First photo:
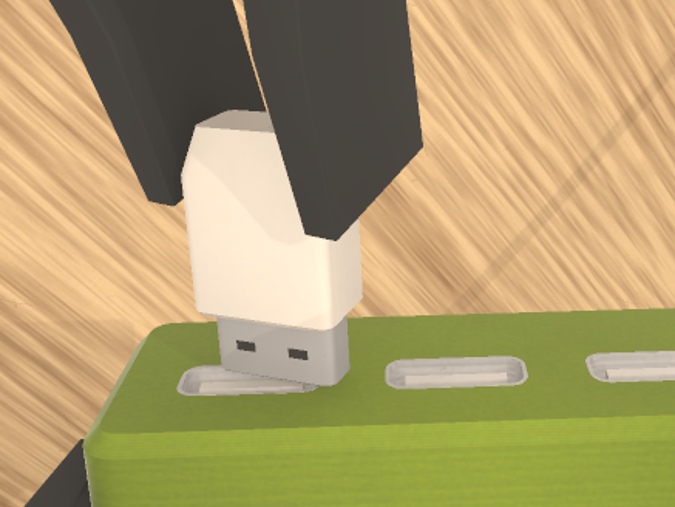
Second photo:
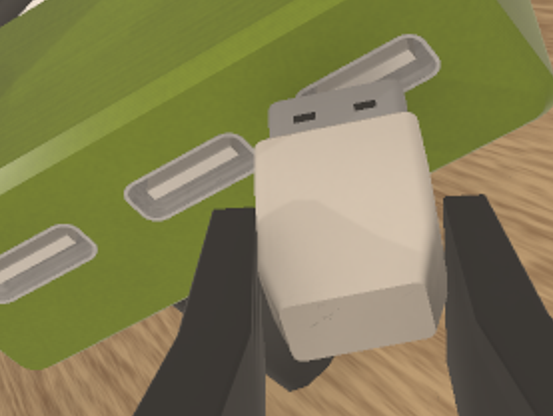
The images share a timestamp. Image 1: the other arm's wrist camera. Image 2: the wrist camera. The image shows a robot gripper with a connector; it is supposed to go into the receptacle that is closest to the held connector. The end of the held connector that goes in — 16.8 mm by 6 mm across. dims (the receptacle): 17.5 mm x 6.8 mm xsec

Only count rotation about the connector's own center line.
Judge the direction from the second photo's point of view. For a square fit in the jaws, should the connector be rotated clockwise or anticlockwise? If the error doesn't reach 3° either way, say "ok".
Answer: clockwise
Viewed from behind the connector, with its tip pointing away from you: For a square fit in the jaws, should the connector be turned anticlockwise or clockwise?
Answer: clockwise
